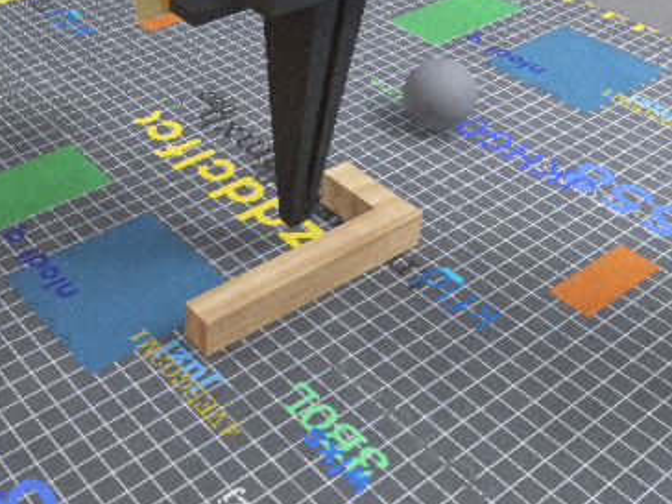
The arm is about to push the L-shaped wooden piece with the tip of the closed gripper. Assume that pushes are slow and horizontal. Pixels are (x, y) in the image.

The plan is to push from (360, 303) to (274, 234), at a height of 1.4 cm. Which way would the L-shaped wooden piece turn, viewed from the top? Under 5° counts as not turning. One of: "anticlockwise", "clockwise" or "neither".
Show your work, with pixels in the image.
In the image, it goes mostly left.
The center of mass is at (321, 253). Projected to the push's height, it's at (322, 245).
The push's line passes below the center of mass.
Pushing left, below the center of mass, turns it clockwise.
Answer: clockwise
